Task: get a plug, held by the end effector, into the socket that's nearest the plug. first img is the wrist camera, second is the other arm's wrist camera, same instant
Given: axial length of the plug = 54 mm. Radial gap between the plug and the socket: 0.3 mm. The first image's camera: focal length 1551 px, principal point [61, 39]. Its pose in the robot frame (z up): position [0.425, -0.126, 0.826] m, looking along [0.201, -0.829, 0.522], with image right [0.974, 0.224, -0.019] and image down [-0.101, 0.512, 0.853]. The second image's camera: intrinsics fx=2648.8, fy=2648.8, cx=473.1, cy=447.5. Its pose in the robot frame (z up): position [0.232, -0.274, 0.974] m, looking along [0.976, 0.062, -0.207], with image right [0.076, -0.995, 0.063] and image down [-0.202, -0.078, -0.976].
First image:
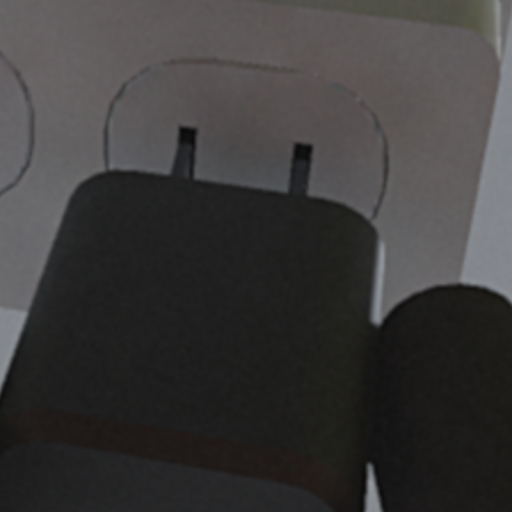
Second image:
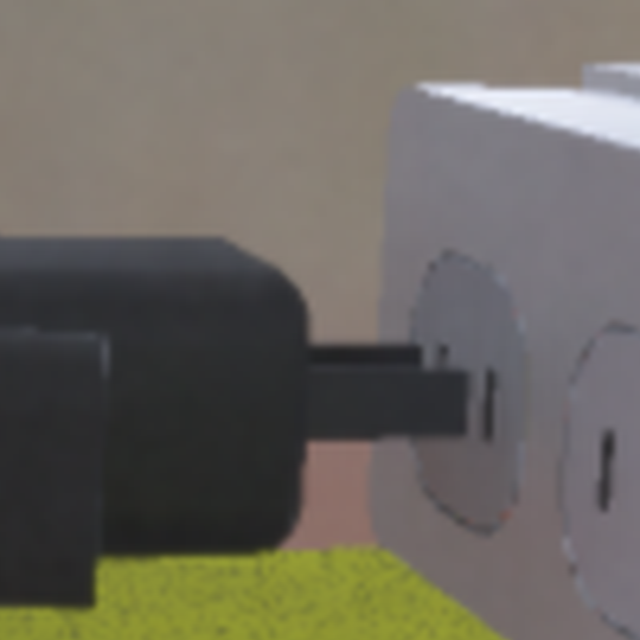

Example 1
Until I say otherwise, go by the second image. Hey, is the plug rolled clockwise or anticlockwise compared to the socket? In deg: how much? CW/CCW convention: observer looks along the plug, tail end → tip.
0.0°
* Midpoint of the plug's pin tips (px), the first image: [241, 173]
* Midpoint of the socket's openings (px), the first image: [243, 160]
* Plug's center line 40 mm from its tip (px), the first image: [185, 438]
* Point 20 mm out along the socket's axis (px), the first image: [218, 275]
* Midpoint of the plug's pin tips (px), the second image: [442, 389]
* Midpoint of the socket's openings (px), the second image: [464, 392]
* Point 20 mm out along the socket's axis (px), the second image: [261, 394]
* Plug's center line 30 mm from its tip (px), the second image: [131, 392]
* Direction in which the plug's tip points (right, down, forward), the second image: [0.93, -0.02, 0.37]
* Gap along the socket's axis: 2.1 mm
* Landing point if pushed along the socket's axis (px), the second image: [464, 389]
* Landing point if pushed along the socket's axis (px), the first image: [243, 162]

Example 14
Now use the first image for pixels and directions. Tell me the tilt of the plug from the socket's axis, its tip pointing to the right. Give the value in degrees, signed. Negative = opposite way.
0.0
